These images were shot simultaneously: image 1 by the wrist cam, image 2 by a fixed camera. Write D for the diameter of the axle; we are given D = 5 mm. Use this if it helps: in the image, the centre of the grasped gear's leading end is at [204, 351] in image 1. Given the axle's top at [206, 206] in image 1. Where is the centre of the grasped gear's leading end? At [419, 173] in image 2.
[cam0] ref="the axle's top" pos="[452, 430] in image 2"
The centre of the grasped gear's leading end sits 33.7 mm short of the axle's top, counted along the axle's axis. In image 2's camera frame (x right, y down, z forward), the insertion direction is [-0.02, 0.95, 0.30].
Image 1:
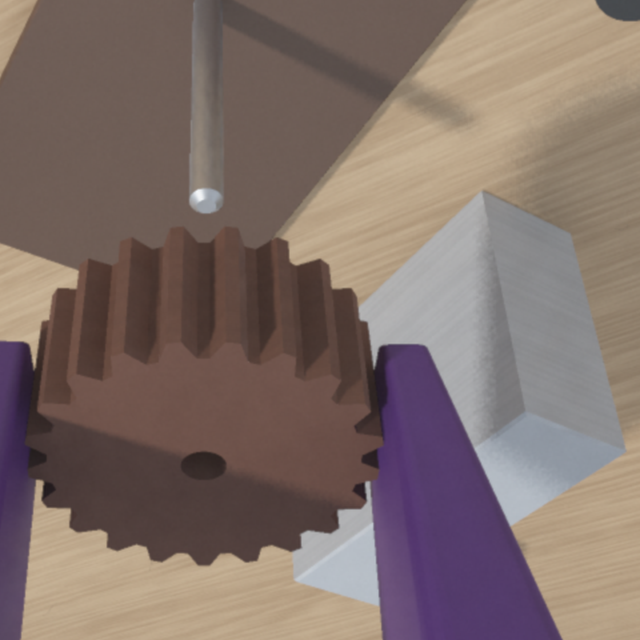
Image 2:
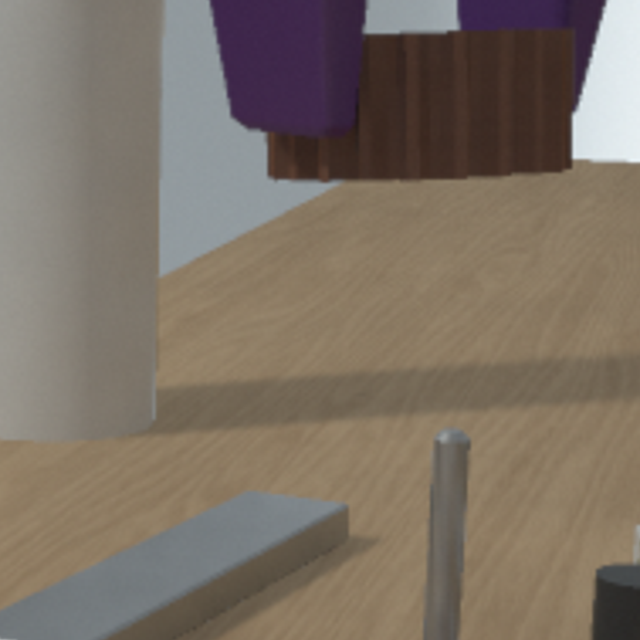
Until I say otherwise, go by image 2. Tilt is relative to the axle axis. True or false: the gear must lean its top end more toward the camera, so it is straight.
True
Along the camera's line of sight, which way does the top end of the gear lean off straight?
Away from the camera
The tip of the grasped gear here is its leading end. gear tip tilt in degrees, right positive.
4
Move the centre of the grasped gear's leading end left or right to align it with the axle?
Right
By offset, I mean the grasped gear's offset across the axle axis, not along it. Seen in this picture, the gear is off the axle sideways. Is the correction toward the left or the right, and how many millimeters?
Toward the right, 6.1 mm
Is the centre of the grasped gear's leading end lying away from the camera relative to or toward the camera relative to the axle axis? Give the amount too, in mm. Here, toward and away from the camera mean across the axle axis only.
Away, 5.0 mm
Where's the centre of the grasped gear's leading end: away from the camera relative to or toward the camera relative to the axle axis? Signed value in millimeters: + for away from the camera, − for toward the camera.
5.0
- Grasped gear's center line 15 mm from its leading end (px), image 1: [203, 445]
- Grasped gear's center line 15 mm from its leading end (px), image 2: [417, 57]
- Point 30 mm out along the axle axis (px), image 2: [464, 207]
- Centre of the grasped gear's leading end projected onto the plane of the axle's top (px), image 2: [407, 421]
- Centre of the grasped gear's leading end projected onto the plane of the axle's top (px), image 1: [205, 165]
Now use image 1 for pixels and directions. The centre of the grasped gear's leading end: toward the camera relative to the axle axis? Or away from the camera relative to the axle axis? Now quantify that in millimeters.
Toward, 7.9 mm
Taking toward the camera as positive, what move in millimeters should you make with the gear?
-7.9 mm
